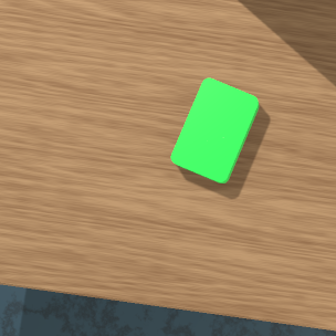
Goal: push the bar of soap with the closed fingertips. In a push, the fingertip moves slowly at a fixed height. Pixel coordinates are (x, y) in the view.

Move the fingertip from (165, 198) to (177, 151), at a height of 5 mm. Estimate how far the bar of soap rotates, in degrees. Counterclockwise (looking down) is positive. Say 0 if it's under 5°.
-16
